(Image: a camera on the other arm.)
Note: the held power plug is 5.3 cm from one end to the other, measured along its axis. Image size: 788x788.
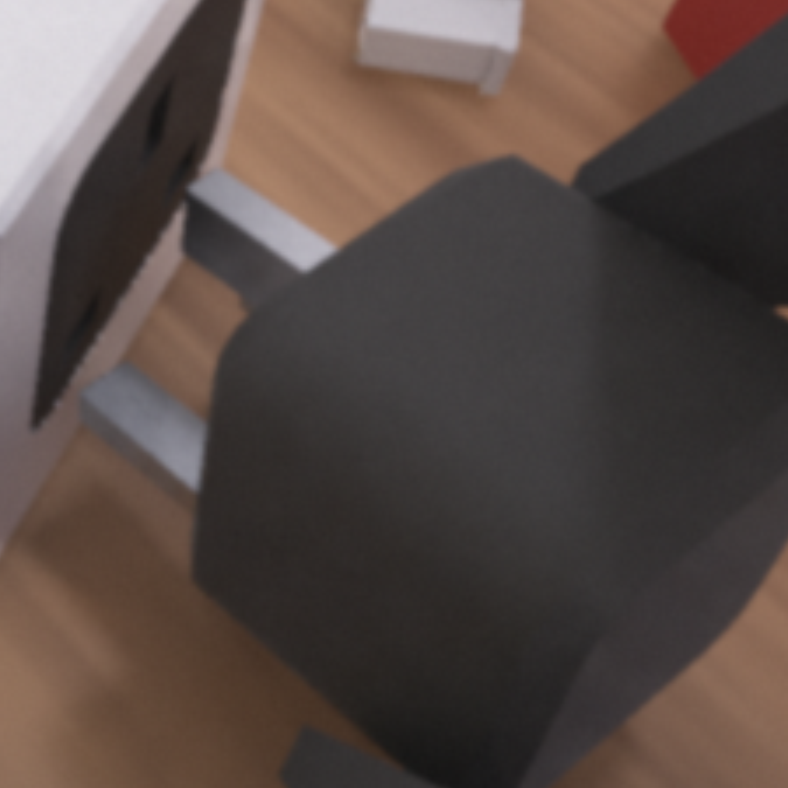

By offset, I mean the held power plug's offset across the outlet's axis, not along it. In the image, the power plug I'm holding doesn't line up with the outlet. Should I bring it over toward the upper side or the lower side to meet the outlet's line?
upper
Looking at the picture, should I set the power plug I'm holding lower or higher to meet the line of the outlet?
higher
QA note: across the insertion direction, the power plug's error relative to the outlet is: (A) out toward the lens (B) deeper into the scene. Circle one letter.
B
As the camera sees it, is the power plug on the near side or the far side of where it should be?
the far side
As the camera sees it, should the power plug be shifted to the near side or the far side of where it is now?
the near side
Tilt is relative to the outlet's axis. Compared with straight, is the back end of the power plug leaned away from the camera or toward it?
Toward the camera
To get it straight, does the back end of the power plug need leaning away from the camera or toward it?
Away from the camera
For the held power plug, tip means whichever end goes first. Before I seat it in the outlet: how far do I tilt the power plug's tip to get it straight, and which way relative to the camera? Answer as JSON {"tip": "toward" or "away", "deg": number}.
{"tip": "toward", "deg": 19}
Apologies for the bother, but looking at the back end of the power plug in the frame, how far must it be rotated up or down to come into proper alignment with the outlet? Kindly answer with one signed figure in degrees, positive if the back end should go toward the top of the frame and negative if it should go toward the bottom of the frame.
+12°
